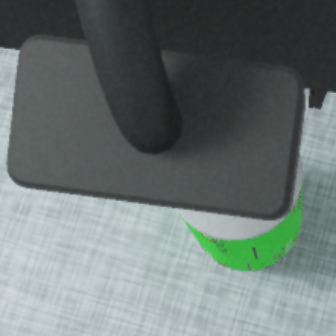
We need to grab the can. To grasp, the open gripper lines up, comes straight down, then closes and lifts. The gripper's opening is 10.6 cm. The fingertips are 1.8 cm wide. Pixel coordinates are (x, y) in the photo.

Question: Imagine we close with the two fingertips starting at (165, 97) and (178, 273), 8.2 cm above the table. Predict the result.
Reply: It slips out as the fingers close.
